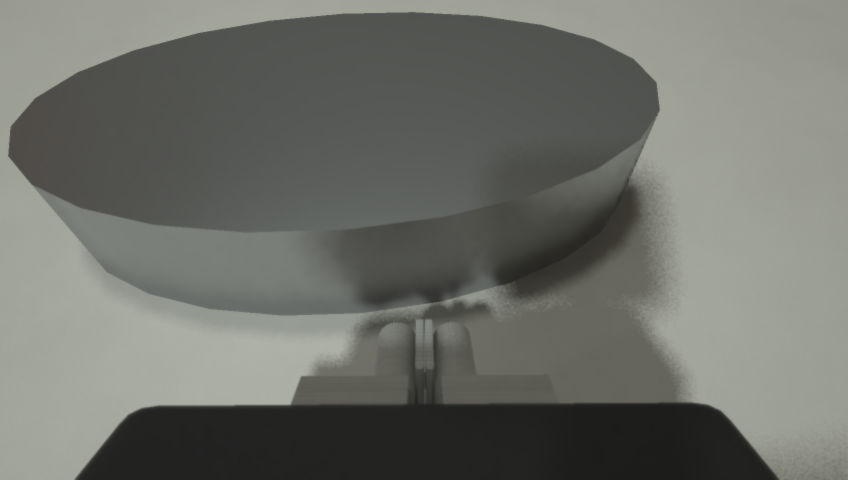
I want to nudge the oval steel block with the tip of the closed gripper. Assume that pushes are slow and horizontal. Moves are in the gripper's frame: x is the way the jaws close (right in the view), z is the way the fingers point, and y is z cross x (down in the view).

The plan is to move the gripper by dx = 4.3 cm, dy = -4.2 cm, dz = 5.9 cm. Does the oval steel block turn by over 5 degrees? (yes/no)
yes

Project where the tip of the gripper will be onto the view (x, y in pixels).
(570, 132)

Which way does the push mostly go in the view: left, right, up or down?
up

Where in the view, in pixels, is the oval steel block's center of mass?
(351, 155)
